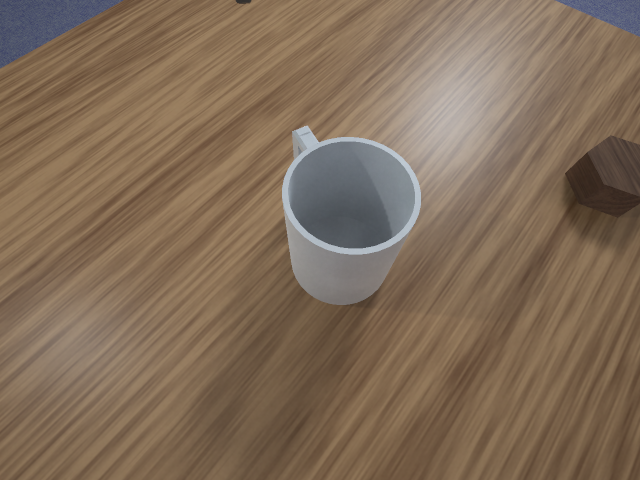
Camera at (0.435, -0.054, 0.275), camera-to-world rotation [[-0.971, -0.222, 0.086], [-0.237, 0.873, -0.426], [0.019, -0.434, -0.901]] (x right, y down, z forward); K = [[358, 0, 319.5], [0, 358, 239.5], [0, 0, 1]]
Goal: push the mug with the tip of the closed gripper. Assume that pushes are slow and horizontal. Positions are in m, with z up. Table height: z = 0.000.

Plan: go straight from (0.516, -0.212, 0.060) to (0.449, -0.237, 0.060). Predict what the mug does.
It slides, and turns clockwise by about 40° (seen from above).
